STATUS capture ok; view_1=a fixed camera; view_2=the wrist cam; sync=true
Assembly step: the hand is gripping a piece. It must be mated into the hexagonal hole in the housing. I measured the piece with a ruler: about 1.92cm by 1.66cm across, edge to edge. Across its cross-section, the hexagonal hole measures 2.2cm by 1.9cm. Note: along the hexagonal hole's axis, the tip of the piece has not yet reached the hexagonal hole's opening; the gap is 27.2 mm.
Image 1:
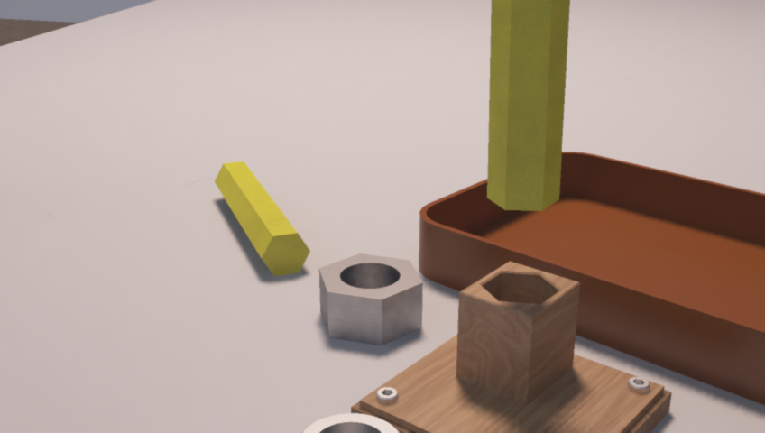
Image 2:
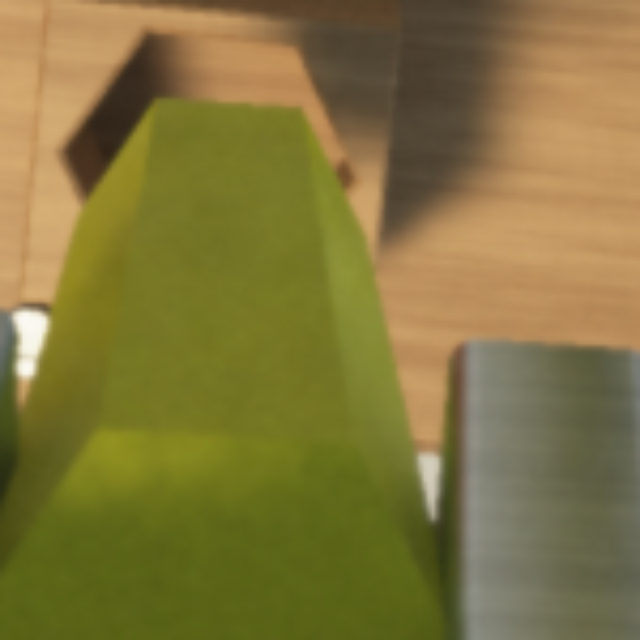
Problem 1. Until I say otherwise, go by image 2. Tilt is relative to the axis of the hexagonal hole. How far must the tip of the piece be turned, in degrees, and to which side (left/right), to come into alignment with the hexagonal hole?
2 degrees, right
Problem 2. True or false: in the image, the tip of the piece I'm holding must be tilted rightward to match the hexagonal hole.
True
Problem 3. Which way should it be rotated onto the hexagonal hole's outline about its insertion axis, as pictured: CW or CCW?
CW
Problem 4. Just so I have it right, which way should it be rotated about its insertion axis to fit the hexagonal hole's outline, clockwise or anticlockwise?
Clockwise
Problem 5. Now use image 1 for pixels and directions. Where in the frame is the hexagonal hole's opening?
(520, 286)
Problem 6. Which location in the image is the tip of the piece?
(523, 198)
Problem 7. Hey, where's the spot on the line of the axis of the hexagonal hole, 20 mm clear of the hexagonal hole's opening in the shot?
(524, 220)
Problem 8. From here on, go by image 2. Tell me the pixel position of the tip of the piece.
(221, 225)
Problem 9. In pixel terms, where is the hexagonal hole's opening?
(209, 165)
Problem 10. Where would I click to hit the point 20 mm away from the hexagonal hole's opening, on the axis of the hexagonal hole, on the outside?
(196, 209)
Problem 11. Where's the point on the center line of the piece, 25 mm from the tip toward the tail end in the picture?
(220, 300)
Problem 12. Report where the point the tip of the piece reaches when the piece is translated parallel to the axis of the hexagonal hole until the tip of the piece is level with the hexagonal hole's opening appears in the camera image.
(236, 164)
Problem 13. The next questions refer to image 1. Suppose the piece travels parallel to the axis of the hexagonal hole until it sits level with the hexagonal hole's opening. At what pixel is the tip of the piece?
(517, 289)
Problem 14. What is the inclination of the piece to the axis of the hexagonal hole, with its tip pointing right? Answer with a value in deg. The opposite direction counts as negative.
1
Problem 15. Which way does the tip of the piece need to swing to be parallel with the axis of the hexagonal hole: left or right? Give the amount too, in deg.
1 degree left
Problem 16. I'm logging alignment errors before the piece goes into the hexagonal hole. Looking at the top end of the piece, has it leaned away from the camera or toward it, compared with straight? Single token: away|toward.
toward
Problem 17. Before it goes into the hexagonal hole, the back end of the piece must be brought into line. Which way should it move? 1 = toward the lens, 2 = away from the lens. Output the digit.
2
